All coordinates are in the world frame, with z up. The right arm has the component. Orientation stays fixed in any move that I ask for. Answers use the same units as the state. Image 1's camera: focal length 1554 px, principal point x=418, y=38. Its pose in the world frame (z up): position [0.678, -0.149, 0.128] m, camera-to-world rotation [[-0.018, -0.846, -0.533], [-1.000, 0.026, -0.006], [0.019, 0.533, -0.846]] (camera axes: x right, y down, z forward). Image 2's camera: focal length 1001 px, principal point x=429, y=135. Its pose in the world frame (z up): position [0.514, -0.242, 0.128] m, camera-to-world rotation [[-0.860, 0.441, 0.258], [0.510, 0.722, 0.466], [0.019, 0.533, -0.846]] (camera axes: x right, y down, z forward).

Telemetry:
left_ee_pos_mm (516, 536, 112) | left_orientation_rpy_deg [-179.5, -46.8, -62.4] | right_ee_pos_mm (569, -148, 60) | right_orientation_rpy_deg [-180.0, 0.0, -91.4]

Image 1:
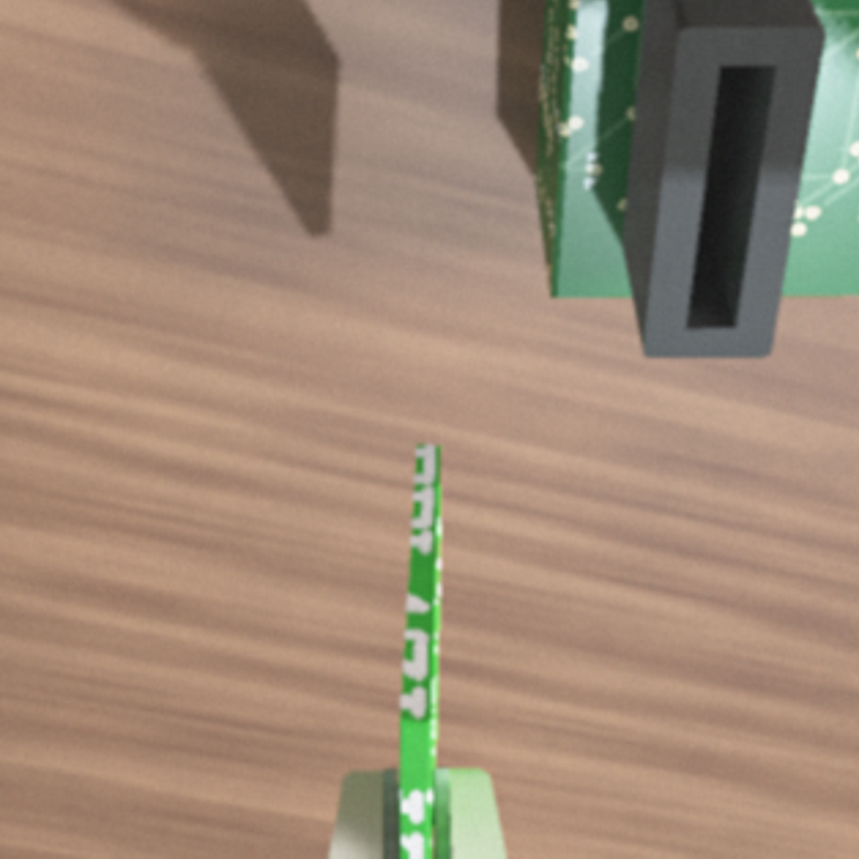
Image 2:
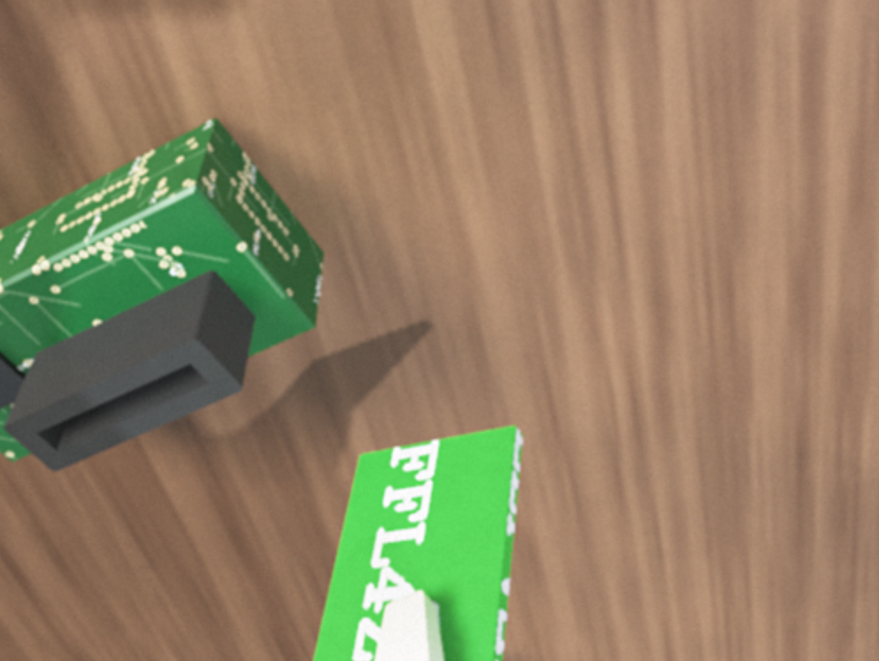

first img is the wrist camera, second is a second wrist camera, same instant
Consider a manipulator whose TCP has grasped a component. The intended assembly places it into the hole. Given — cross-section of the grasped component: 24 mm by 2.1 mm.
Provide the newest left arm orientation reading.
[-179.5, -46.8, -62.4]

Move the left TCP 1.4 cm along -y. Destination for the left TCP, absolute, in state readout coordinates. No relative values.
(516, 522, 112)

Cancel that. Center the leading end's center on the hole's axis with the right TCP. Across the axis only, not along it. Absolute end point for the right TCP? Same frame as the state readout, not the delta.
(604, -172, 60)
